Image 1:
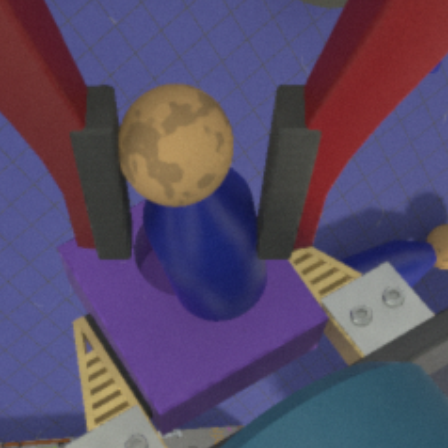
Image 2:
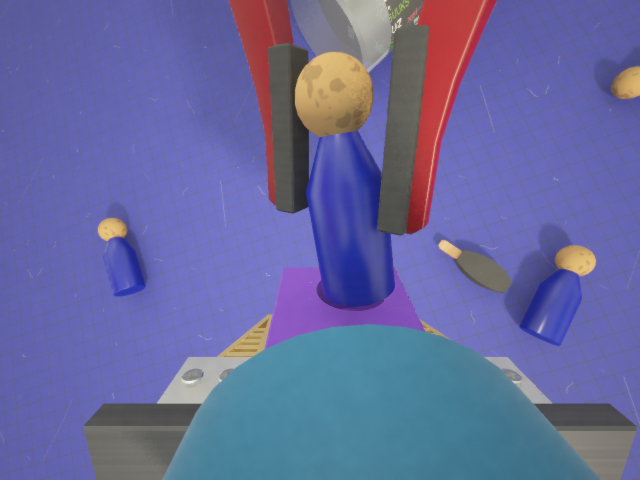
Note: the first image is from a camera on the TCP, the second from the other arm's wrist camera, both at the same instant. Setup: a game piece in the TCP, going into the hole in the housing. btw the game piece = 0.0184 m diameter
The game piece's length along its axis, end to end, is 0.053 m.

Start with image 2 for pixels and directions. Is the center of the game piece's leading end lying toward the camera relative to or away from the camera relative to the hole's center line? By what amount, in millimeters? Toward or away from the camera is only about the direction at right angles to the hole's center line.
13 mm toward
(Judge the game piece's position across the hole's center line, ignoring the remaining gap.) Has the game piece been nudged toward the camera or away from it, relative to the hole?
Toward it
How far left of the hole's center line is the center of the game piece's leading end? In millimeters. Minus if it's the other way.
-2
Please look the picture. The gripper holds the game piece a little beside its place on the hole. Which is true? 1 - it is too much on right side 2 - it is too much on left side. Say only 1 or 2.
1
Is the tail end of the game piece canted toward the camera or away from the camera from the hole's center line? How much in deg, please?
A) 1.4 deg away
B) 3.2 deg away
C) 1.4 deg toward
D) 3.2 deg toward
B
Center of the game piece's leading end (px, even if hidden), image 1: [220, 278]
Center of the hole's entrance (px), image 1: [185, 248]
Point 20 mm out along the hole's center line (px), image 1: [184, 198]
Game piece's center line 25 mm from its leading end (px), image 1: [199, 215]
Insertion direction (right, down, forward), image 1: [0.03, 0.27, 0.96]
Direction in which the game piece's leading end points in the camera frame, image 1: [0.20, 0.25, 0.95]
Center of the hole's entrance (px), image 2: [351, 289]
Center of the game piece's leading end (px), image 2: [358, 288]
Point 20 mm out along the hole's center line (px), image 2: [354, 229]
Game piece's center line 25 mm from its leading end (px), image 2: [346, 193]
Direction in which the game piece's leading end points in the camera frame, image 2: [0.16, 0.93, 0.32]
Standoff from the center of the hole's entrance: 9 mm
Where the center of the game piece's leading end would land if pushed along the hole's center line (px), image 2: [357, 315]
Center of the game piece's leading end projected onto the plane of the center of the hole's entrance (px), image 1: [218, 296]
